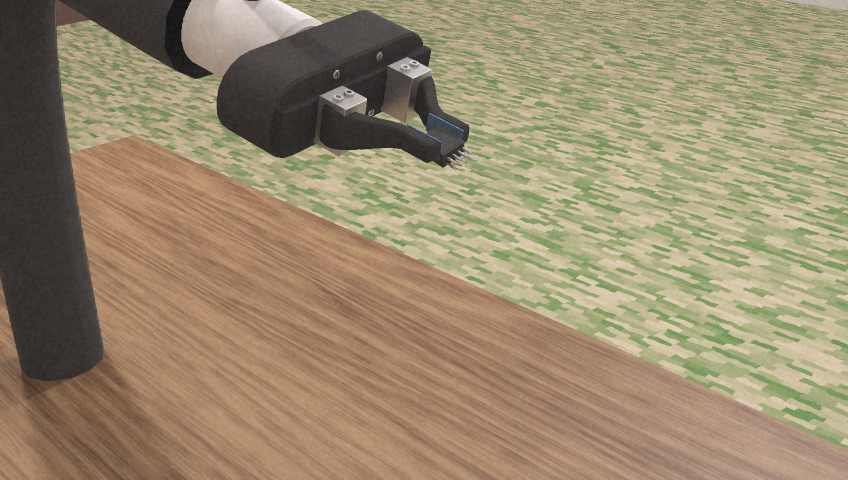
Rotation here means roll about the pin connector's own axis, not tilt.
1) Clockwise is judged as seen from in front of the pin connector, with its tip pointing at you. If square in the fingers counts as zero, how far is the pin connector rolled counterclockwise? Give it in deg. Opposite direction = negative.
14
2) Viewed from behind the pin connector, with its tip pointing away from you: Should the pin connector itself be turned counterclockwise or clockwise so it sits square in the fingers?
counterclockwise
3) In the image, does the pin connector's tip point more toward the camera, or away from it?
toward
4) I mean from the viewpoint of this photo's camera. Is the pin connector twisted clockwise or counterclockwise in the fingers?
counterclockwise
